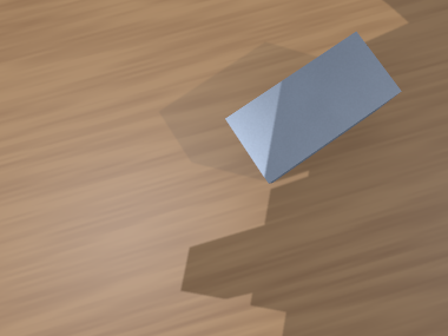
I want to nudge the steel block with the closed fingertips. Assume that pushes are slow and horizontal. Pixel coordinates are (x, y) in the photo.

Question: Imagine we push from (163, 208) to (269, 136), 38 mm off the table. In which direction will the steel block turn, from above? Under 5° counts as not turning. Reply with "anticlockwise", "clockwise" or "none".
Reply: none
